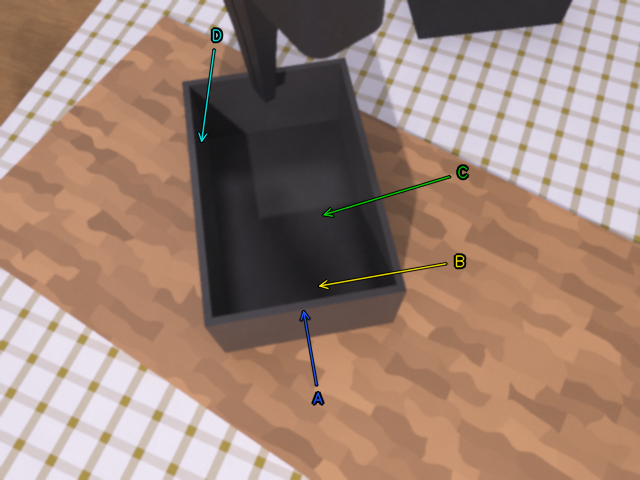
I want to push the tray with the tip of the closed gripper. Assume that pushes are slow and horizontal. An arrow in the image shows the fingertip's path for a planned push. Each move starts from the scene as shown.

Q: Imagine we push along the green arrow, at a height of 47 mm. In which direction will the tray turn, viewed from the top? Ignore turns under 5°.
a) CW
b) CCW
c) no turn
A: a

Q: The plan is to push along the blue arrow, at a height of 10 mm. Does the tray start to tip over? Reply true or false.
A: false
